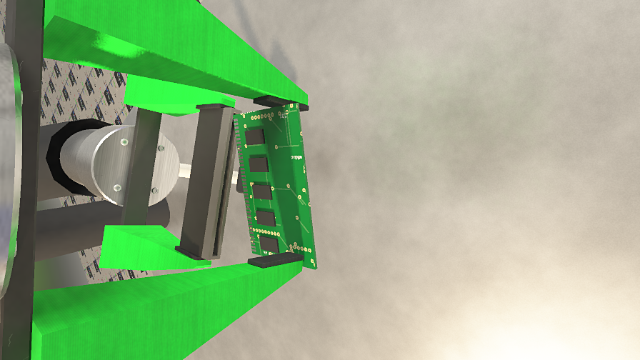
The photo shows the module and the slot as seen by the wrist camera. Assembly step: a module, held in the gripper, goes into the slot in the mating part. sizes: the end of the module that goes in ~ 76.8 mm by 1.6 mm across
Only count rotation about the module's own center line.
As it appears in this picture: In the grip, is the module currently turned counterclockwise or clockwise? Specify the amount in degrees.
12 degrees counterclockwise
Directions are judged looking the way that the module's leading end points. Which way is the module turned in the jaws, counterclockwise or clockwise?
counterclockwise
